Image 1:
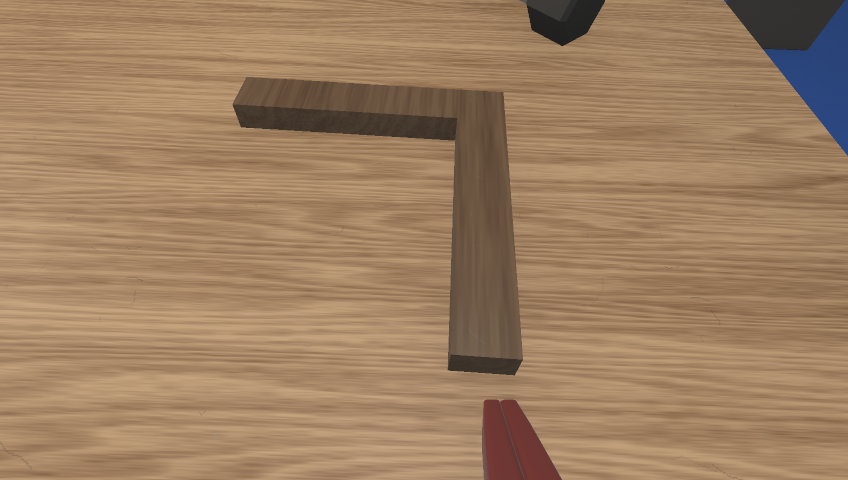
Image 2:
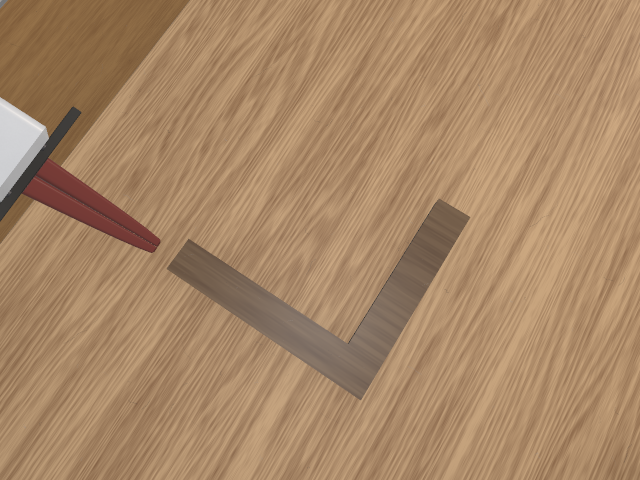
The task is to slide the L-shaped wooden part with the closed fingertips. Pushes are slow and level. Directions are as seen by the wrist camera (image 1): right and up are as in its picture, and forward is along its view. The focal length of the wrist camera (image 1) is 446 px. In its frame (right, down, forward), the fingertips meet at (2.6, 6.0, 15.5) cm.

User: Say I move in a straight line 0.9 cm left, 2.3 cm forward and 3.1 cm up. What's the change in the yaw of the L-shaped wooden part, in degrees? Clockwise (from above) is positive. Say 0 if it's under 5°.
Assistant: 0

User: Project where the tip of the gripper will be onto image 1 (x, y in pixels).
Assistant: (466, 312)

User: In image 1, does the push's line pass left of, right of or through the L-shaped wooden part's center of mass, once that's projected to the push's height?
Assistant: Through it

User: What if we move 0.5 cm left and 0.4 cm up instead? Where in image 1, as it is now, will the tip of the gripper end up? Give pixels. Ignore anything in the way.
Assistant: (485, 401)

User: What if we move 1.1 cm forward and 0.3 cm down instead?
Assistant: (493, 408)
